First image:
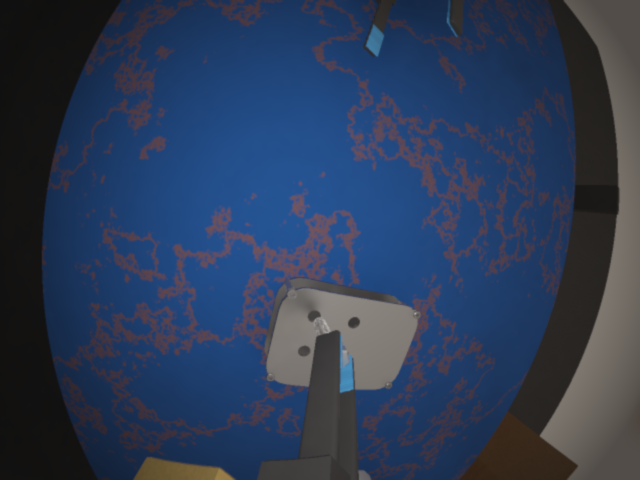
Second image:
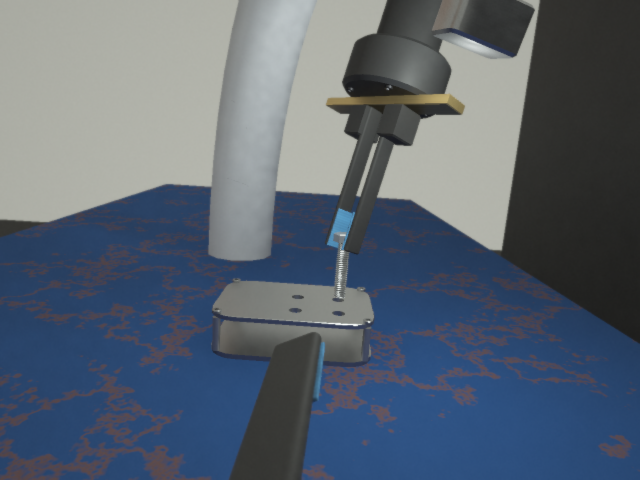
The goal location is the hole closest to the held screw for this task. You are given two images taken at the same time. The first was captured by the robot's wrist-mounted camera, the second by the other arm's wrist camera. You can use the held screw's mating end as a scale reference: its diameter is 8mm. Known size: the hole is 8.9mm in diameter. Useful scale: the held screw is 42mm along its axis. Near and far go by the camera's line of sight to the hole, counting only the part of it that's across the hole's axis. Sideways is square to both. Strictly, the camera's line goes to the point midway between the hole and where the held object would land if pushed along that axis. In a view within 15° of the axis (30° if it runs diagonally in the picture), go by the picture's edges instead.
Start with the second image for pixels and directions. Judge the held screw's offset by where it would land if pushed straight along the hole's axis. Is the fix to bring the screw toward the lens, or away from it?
Away from the lens, 1.1 mm.
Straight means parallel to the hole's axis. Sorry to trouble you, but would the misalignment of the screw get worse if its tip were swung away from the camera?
No
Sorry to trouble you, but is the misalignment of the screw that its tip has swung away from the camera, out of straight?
No
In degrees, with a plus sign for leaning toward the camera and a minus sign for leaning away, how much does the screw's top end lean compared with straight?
-2°
